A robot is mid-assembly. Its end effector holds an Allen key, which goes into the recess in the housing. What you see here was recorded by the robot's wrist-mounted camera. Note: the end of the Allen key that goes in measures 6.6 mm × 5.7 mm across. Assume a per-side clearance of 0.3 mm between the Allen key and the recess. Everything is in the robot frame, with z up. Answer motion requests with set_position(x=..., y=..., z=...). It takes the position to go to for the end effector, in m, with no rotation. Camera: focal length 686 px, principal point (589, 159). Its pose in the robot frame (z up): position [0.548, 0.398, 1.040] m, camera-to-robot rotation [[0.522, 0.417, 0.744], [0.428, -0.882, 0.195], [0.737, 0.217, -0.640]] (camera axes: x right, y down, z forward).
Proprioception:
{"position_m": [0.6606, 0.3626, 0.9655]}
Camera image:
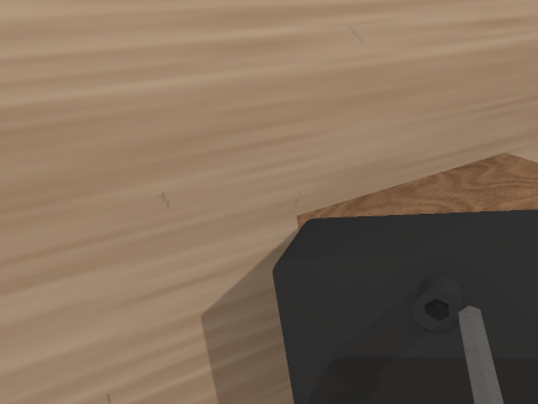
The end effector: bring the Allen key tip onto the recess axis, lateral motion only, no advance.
set_position(x=0.6549, y=0.3593, z=0.9597)
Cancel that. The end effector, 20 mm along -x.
set_position(x=0.6406, y=0.3626, z=0.9655)
